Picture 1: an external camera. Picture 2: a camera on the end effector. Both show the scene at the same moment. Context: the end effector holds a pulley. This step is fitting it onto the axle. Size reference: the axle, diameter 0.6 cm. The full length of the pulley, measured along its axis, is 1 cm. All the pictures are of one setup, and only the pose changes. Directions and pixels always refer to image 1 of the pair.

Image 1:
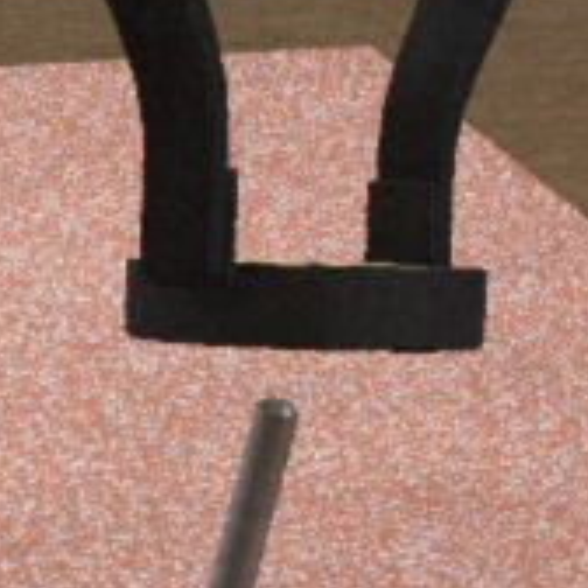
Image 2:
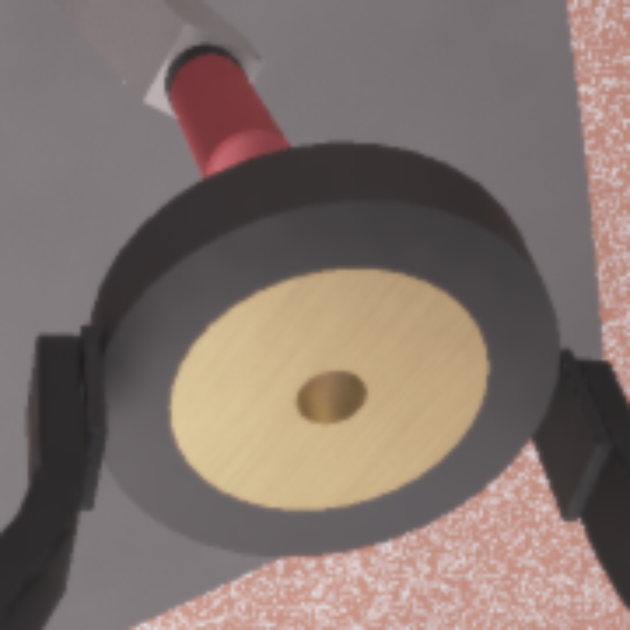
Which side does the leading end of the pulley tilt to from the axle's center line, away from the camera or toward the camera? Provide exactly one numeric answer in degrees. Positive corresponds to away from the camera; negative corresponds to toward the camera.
-7

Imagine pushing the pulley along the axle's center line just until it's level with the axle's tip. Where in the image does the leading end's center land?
[287, 400]

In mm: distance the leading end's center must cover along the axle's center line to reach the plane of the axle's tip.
7.9 mm

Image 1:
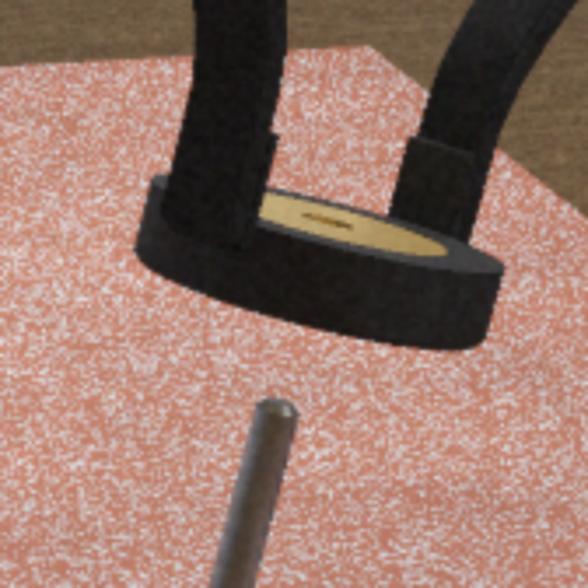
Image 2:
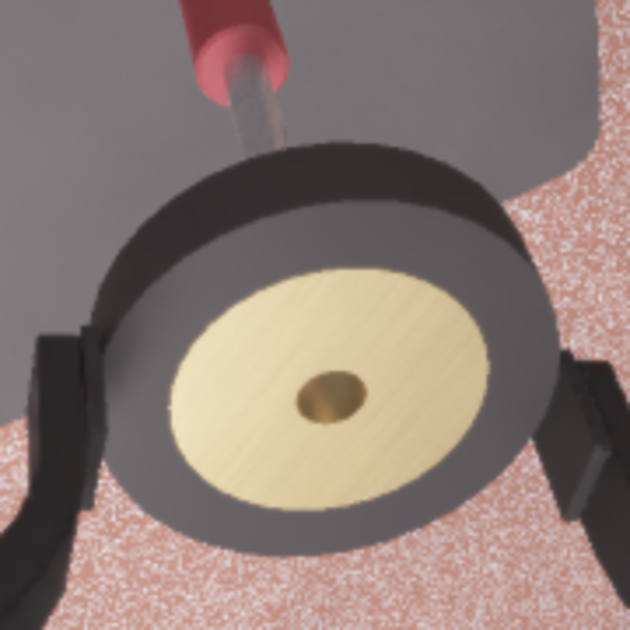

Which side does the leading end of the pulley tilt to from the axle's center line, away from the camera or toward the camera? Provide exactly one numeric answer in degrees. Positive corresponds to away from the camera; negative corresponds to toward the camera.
0

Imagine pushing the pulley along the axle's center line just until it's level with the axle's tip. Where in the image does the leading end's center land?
[280, 401]

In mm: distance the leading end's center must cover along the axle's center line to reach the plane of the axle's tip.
13.9 mm

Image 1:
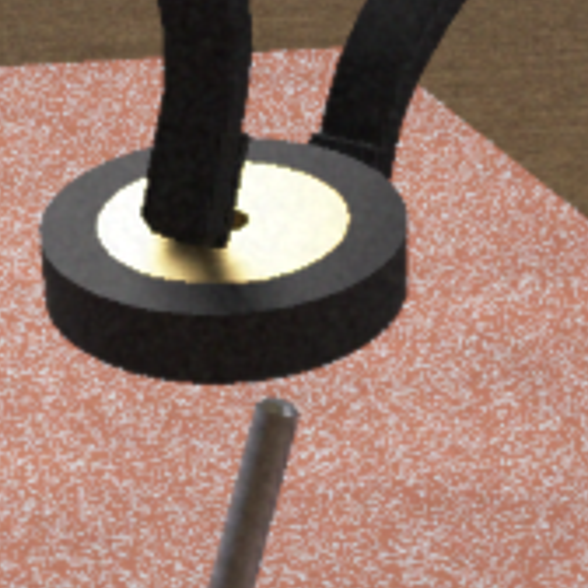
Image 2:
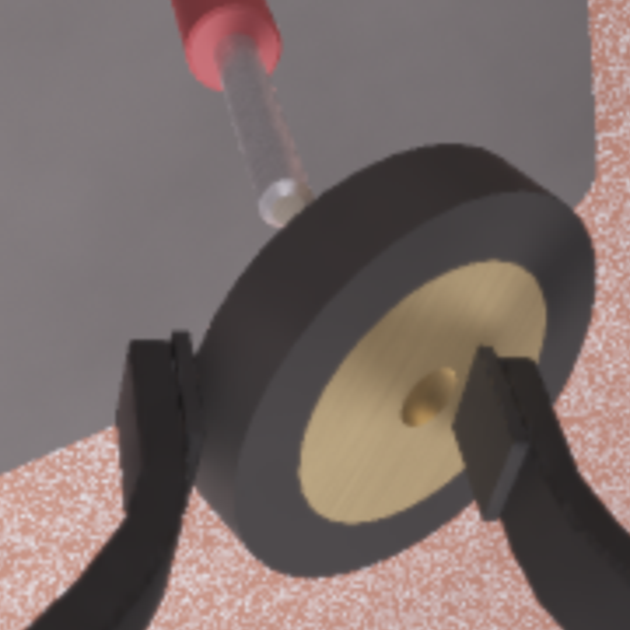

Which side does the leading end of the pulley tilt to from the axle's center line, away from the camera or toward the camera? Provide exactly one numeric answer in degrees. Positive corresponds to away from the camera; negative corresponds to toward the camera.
+22

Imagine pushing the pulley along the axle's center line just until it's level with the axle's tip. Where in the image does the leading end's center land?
[201, 384]

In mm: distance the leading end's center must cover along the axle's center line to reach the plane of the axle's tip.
12.5 mm
